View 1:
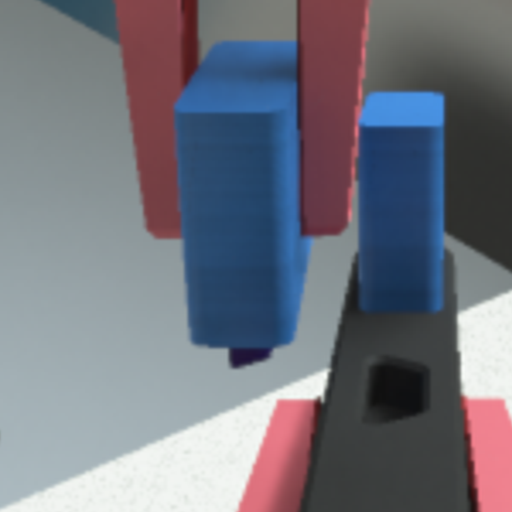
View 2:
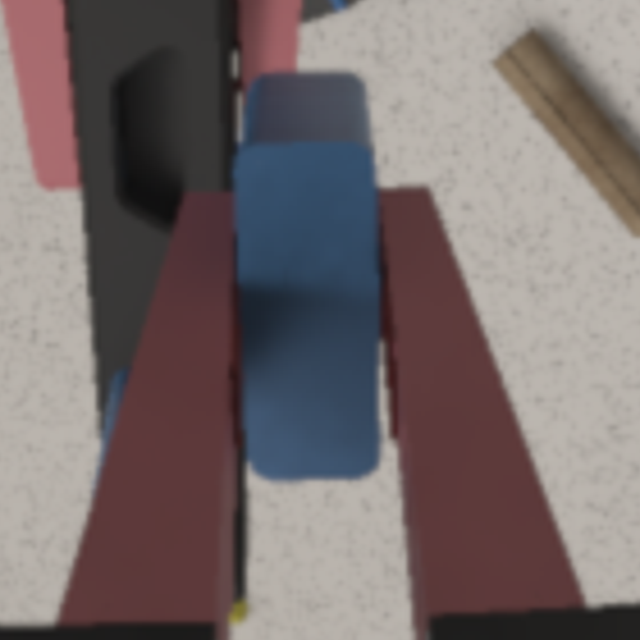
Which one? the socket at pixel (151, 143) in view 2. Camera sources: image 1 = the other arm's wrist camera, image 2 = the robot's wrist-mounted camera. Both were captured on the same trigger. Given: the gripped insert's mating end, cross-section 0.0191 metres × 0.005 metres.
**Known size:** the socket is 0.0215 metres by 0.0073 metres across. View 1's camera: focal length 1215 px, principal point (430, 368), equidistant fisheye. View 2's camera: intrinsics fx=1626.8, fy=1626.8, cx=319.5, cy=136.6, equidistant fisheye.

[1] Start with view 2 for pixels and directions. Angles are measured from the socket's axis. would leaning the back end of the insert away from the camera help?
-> yes

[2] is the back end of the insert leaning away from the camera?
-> no

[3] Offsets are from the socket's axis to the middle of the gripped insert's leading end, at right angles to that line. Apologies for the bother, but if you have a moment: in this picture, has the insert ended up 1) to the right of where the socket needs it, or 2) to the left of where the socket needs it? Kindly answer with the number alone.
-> 1

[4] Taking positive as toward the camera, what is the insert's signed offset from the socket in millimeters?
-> -3.2 mm

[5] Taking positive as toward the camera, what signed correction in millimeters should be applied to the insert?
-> +3.2 mm

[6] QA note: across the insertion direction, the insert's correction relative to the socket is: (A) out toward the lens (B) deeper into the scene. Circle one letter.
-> A

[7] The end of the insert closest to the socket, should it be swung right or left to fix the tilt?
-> It should be swung left.

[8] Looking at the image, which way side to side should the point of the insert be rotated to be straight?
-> Left
